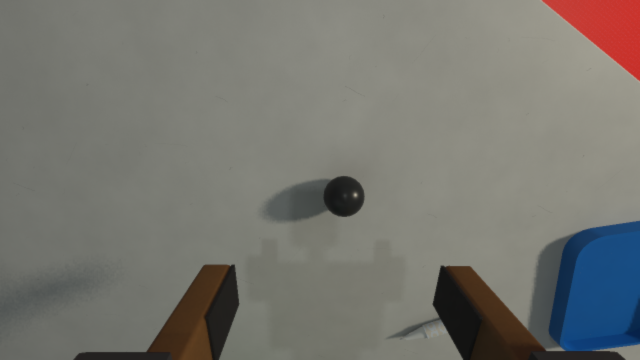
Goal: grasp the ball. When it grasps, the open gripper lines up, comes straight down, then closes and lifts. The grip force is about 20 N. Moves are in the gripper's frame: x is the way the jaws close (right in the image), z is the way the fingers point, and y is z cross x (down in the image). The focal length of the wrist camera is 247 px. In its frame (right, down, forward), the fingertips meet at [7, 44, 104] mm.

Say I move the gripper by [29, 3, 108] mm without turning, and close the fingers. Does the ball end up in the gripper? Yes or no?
Yes

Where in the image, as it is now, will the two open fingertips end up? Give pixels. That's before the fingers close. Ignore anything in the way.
[311, 194] and [411, 195]
